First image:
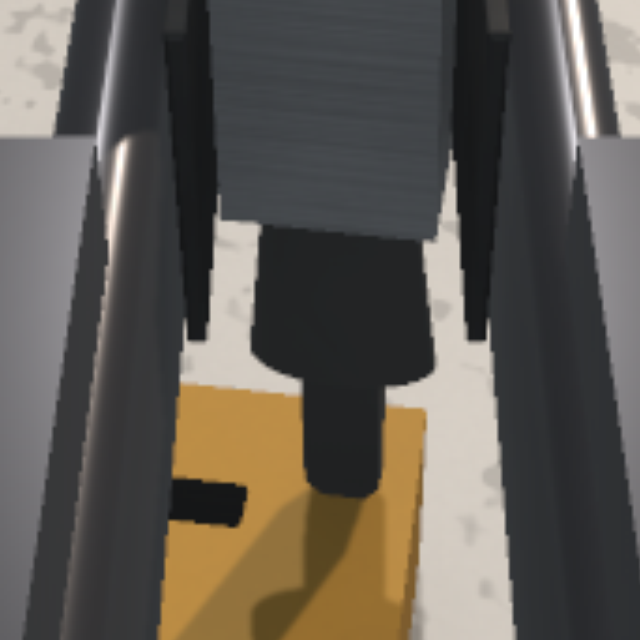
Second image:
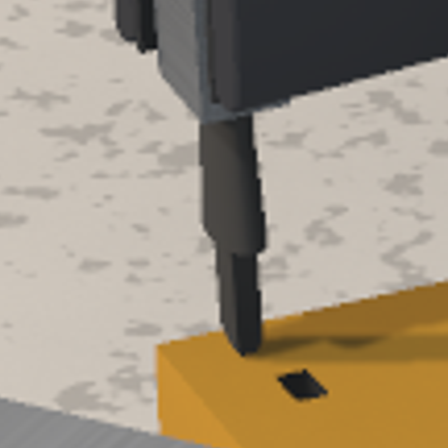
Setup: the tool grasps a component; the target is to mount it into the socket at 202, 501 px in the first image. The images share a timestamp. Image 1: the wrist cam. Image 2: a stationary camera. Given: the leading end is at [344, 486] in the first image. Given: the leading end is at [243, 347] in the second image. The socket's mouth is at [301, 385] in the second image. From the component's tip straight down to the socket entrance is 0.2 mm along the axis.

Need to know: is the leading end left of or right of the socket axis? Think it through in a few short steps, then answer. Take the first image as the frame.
Leading end at [344, 486], socket at [202, 501]
Gap along the axis ≈ 0.2 mm
Pushed straight in, it lands at [344, 488]
Its miss has a component of 142.5 px right
Scale that way ≈ 17.41 px/mm
Offset = 142.5 / 17.41 = 8.2 mm
Answer: right

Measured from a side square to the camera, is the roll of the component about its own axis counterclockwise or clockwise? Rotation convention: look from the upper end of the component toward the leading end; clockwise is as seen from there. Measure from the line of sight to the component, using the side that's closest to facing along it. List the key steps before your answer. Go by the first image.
Across its leading end, its midline runs from [321, 483] to [368, 489]
Square to the camera, that would run from [321, 487] to [368, 486]
So it's rolled about 10° clockwise
Answer: clockwise

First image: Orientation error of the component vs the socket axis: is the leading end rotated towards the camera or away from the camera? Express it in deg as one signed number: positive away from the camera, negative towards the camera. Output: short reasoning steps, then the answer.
Leading end at [344, 486]
30 mm back along its center line: [337, 84]
If it were straight, that would be at [346, 101]
The difference has a component of 17.5 px away from the camera
At about 14.24 px/mm, that's 17.5 / 14.24 = 1.2 mm
Its upper end leans asin(1.2 / 30) = 2° that way, so its leading end points towards the camera
Answer: -2

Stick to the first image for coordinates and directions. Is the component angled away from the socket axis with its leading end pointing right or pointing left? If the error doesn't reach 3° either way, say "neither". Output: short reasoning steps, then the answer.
Leading end at [344, 486]
30 mm back along its center line: [337, 84]
If it were straight, that would be at [346, 101]
The difference has a component of 7.4 px left
At about 21.17 px/mm, that's 7.4 / 21.17 = 0.3 mm
Its upper end leans asin(0.3 / 30) = 1° that way, so its leading end points right
Answer: neither
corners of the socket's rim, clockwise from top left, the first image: [166, 475], [249, 485], [240, 528], [155, 518]
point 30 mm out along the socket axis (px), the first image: [172, 117]
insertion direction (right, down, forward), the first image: [0.00, 0.76, 0.65]
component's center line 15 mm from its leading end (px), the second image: [231, 187]
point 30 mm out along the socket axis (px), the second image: [290, 49]
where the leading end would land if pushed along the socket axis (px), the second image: [243, 349]
